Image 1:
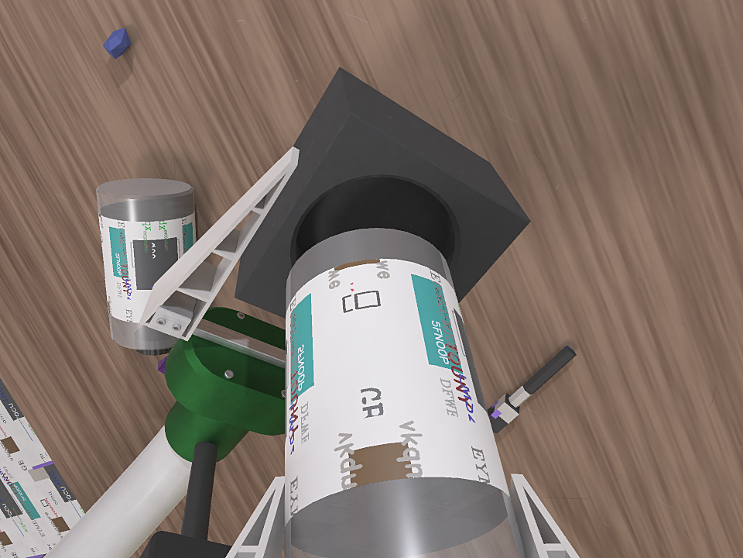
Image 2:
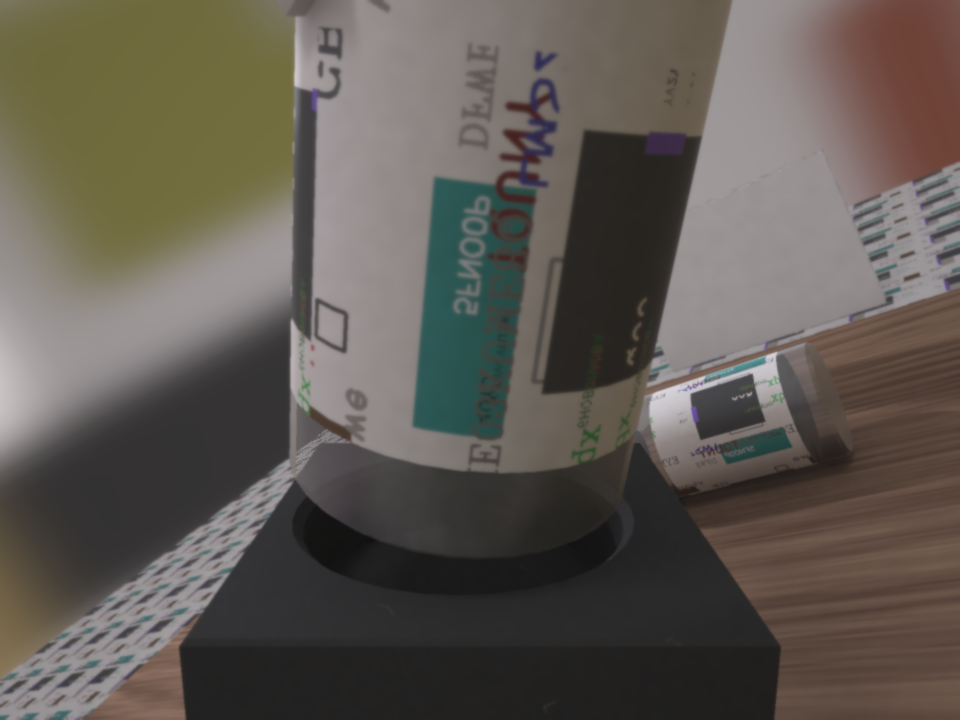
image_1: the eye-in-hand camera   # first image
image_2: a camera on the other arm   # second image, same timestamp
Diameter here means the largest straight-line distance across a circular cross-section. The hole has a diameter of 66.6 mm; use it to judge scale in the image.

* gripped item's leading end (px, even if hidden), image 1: (368, 285)
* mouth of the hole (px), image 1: (376, 254)
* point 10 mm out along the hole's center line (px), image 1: (379, 267)
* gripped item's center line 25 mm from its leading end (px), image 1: (374, 335)
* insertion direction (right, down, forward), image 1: [-0.11, -0.57, 0.81]
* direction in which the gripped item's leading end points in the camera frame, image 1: [-0.10, -0.74, 0.67]
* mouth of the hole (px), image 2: (463, 507)
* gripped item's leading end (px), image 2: (458, 460)
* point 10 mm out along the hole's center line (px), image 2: (463, 462)
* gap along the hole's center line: 13.3 mm
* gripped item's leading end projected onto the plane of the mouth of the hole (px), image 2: (458, 522)
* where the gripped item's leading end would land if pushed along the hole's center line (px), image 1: (365, 266)
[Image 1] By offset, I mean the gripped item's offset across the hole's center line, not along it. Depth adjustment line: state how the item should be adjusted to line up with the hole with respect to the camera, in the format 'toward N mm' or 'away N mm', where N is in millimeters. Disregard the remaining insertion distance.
toward 5.0 mm
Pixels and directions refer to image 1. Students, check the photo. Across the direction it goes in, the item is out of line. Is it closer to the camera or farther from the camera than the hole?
Farther
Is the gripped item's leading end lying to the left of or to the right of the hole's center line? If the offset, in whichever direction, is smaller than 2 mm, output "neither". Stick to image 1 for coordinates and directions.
left
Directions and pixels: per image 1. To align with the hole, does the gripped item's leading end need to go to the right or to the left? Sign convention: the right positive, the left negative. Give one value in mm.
5.7
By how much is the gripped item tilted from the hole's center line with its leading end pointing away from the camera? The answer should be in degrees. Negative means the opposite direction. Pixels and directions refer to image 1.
-12
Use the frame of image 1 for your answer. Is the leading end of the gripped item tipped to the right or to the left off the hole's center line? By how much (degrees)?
right, 2°
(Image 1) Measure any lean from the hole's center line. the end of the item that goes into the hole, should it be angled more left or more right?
left
